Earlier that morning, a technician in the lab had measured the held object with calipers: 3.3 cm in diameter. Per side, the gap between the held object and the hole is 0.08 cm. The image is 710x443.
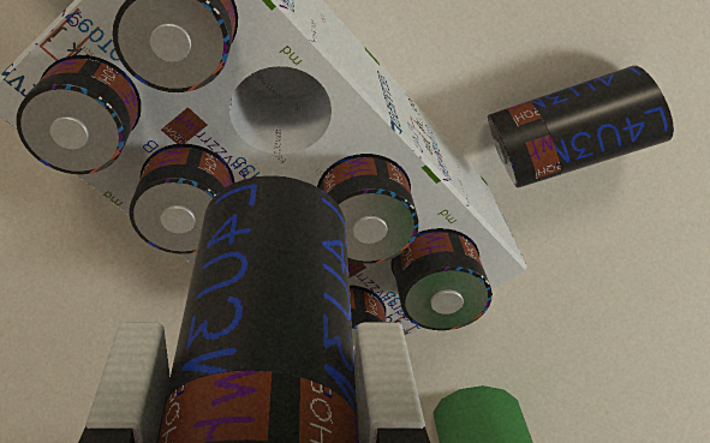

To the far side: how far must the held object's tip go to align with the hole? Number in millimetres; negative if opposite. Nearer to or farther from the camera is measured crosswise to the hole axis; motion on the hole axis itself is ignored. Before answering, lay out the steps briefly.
Tip at (274, 226), hole at (280, 112)
Gap along the axis ≈ 64.1 mm
Pushed straight in, it lands at (280, 94)
Its miss has a component of 18.1 px to the near side
Scale that way ≈ 2.59 px/mm
Offset = 18.1 / 2.59 = 7.0 mm
=> +7.0

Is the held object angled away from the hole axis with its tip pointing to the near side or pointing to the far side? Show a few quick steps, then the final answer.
If it were straight, the held object would be seen about 42° from end-on
It's seen about 48° from end-on
Its back end leans 48 - 42 = 6° to the far side, so its tip points to the near side
=> near side

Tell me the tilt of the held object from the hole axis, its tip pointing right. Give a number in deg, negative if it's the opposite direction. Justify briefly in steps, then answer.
Tip at (274, 226)
30 mm back along its center line: (265, 348)
If it were straight, that would be at (269, 337)
The difference has a component of 3.7 px left
At about 5.34 px/mm, that's 3.7 / 5.34 = 0.7 mm
Its back end leans asin(0.7 / 30) = 1° that way, so its tip points right
=> +1
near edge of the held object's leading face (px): (276, 174)
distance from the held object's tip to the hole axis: 7.0 mm
